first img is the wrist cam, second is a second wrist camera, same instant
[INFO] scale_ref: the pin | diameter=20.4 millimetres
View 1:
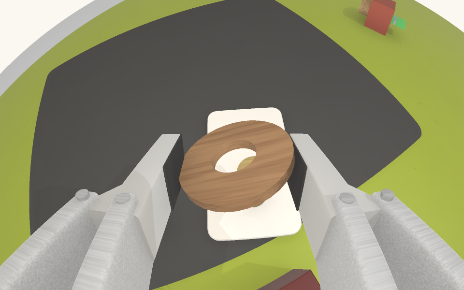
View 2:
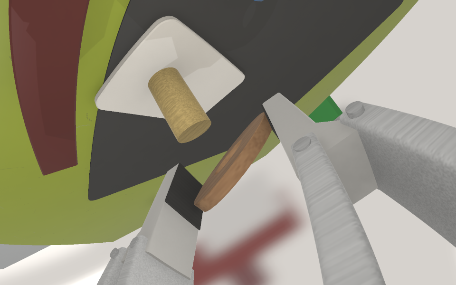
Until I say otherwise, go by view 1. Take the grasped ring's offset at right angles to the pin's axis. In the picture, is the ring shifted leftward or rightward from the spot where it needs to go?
It's shifted leftward.
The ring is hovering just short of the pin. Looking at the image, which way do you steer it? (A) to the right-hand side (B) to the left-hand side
A
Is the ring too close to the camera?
Yes.
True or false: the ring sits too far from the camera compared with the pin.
False
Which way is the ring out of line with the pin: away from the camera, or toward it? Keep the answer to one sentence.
It is out of line toward the camera.
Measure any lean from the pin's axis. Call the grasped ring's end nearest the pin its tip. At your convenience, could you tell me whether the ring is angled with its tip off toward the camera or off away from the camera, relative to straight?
Toward
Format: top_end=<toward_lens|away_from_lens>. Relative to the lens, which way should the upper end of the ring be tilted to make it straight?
top_end=toward_lens
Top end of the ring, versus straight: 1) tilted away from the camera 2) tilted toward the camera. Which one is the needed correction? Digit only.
2
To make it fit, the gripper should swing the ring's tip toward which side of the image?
Left
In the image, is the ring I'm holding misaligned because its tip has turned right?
Yes
